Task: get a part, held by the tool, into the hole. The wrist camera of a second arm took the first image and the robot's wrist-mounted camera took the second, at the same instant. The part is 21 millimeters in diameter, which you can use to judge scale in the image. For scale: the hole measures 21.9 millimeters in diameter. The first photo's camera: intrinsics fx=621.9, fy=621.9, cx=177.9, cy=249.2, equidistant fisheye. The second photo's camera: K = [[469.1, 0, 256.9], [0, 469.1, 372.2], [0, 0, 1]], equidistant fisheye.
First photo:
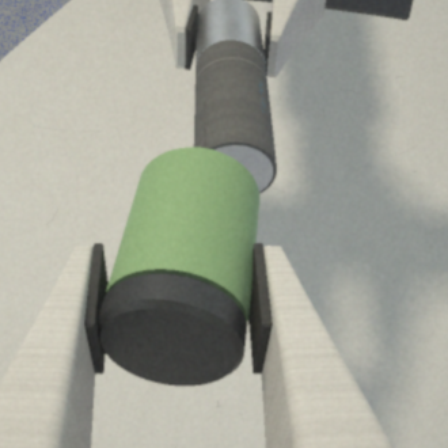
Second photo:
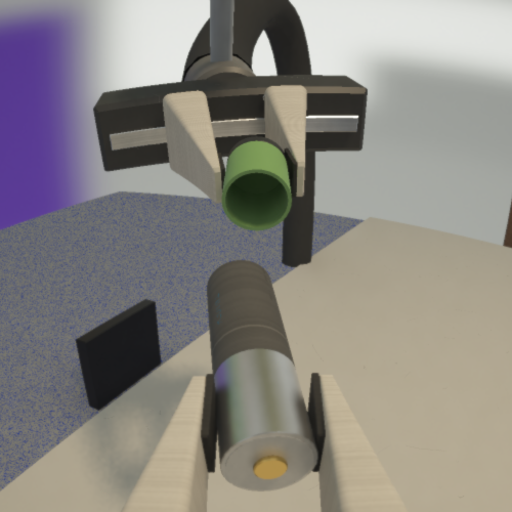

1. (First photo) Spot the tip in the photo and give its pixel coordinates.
[235, 173]
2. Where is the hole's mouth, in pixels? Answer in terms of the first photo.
[198, 195]
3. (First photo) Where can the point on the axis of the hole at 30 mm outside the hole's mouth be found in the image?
[215, 109]
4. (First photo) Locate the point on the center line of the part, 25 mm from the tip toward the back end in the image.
[232, 108]
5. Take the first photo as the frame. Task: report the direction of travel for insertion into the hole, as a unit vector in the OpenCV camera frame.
[-0.15, 0.73, -0.66]
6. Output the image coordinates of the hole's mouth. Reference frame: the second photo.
[256, 201]
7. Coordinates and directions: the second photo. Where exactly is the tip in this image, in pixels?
[239, 287]
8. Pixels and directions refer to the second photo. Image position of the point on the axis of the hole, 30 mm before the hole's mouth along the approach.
[256, 245]
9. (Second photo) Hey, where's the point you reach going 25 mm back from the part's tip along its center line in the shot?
[247, 334]
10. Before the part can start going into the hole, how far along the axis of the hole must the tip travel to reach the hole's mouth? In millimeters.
28.0 mm
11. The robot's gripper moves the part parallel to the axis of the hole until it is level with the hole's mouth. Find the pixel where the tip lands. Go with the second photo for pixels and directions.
[241, 242]
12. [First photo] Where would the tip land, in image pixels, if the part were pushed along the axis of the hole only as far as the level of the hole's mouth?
[223, 256]
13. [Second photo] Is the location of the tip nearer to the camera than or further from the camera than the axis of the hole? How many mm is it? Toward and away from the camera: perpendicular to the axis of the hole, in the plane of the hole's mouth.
17.5 mm further
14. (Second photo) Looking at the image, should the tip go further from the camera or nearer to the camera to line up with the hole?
nearer
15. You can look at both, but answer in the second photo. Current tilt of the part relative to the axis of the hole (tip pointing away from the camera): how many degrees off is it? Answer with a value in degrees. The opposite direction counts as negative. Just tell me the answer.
5.3
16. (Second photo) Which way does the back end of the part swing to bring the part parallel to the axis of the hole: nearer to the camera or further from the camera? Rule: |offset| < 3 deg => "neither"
further
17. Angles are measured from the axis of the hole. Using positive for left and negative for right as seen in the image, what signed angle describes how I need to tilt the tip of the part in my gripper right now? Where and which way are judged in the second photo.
-6.7°
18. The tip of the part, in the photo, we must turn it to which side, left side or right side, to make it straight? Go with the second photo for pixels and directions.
right
